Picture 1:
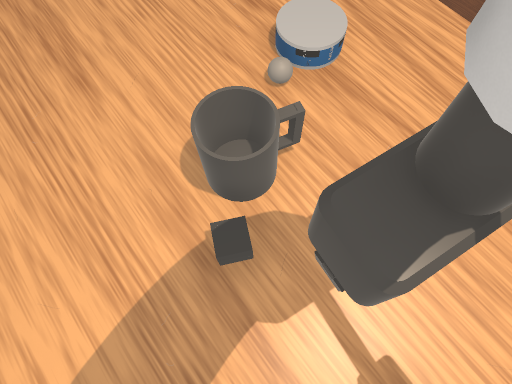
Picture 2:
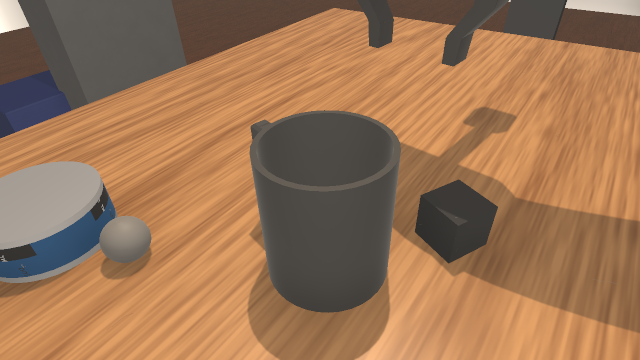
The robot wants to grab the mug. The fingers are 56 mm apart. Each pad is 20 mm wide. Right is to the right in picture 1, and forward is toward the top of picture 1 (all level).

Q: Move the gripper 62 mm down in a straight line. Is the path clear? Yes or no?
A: Yes
